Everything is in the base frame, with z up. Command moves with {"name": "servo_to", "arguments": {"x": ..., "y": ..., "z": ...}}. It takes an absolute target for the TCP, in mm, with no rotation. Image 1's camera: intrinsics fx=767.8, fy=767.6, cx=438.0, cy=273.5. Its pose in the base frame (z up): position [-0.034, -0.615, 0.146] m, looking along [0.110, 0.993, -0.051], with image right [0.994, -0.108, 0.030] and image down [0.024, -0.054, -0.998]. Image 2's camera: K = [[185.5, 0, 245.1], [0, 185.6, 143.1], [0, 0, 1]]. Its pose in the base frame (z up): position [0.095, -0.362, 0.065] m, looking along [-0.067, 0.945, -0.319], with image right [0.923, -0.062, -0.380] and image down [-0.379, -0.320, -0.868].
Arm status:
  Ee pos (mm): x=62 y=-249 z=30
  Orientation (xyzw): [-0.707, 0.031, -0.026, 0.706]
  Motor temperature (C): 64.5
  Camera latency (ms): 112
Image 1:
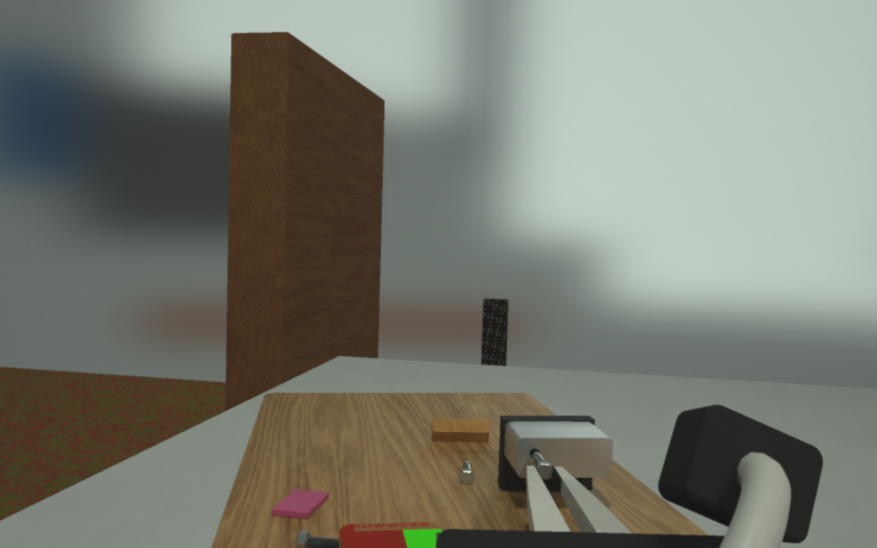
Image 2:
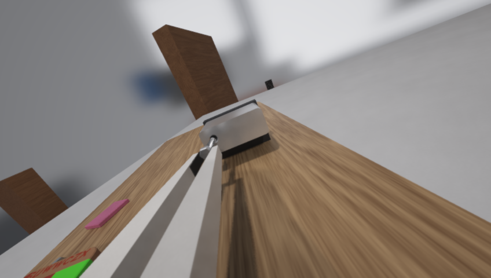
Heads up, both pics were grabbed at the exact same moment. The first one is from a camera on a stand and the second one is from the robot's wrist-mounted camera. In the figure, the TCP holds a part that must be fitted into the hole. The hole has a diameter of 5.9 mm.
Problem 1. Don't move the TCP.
{"name": "servo_to", "arguments": {"x": 62, "y": -249, "z": 30}}
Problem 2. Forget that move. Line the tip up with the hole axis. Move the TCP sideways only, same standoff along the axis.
{"name": "servo_to", "arguments": {"x": 62, "y": -249, "z": 30}}
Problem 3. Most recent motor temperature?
64.5 C
